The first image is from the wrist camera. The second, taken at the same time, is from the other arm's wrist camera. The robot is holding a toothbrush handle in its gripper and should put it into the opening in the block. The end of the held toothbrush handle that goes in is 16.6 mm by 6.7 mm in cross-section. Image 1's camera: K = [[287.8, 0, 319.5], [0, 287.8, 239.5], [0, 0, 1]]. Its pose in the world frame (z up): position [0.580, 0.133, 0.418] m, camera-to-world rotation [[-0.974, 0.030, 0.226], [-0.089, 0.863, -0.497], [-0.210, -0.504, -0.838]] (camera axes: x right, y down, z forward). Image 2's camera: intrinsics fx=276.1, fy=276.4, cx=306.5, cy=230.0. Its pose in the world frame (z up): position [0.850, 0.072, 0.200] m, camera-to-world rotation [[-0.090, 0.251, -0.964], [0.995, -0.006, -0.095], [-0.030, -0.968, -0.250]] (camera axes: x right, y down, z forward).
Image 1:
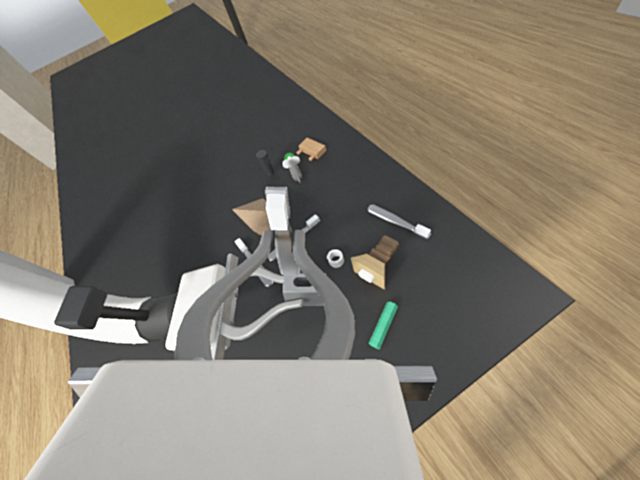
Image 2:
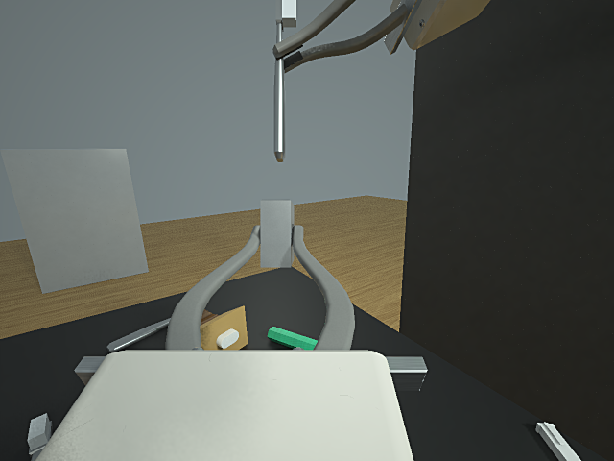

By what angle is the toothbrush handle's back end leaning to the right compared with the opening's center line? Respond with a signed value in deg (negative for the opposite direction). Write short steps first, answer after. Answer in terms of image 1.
Leading end at (290, 273)
50 mm back along its center line: (286, 246)
If it were straight, that would be at (286, 246)
The difference has a component of 0.0 px to the left
At about 1.41 px/mm, that's 0.0 / 1.41 = 0.0 mm
Its back end leans asin(0.0 / 50) = 0° that way
=> 0

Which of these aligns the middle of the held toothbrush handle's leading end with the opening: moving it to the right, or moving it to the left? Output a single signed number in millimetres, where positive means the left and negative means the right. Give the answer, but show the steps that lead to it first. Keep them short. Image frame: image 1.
Leading end at (290, 273), opening at (303, 281)
Gap along the axis ≈ 26.4 mm
Pushed straight in, it lands at (292, 284)
Its miss has a component of 11.2 px to the left
Scale that way ≈ 1.06 px/mm
Offset = 11.2 / 1.06 = 10.6 mm
=> -10.6
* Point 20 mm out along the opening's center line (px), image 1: (302, 273)
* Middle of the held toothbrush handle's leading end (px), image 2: (279, 160)
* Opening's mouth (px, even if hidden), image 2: (278, 201)
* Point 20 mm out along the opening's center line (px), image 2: (278, 173)
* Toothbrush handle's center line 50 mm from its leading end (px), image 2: (279, 84)
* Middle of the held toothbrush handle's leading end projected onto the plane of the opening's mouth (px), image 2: (280, 200)
